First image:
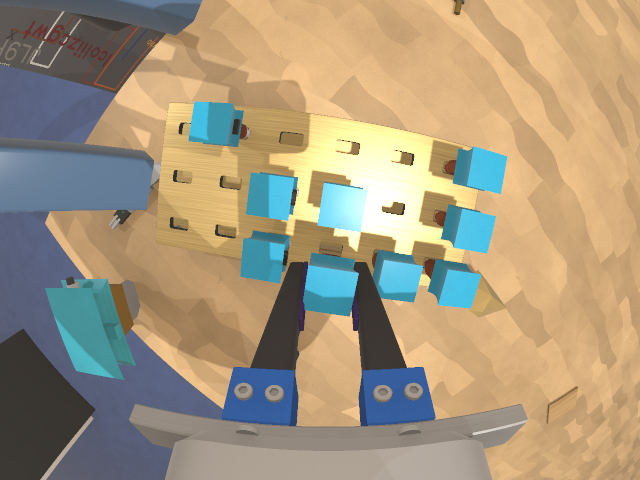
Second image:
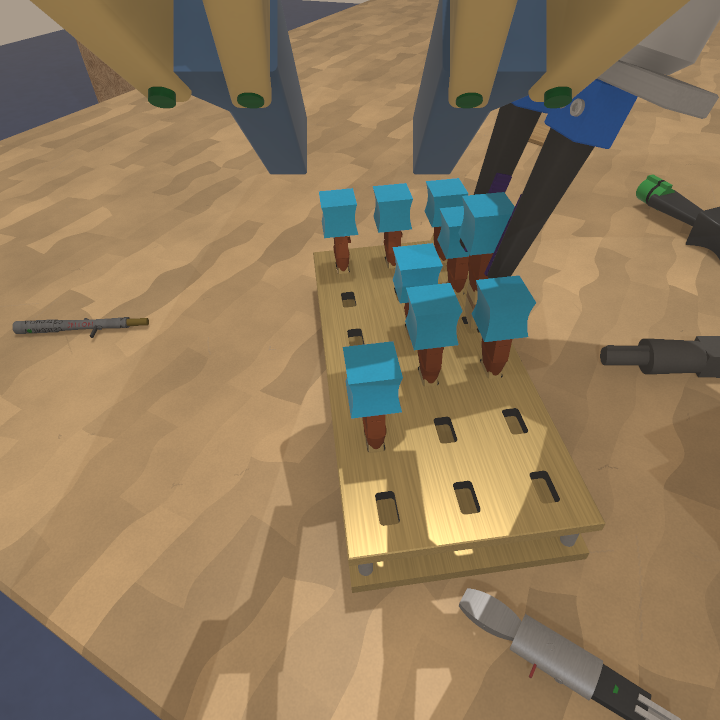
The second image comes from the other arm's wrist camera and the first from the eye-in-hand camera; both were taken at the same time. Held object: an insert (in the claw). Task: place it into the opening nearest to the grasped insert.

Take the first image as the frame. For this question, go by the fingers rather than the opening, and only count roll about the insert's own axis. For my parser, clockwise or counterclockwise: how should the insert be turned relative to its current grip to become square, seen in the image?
counterclockwise
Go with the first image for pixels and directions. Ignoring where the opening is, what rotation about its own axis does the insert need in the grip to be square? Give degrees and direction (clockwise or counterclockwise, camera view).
9° counterclockwise
